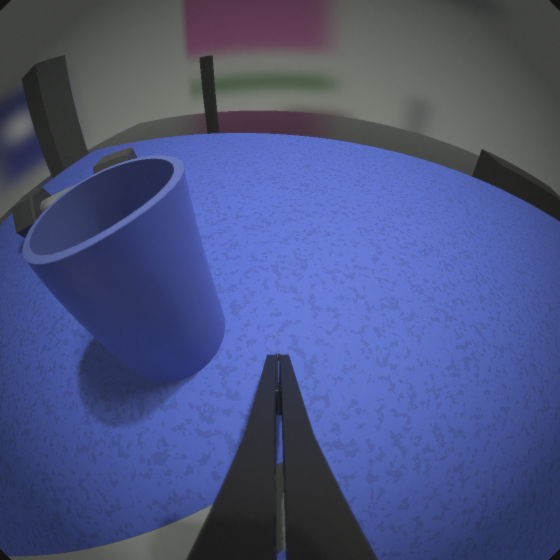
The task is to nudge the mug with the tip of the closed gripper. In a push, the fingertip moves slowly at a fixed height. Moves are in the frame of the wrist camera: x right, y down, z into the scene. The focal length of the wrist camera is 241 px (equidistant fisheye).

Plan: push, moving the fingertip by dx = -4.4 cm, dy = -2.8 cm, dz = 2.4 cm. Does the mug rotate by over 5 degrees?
Yes.

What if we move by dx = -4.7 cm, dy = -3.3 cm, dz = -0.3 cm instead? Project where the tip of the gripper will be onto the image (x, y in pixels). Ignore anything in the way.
[174, 292]

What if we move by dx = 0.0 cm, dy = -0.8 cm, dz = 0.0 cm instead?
[278, 348]
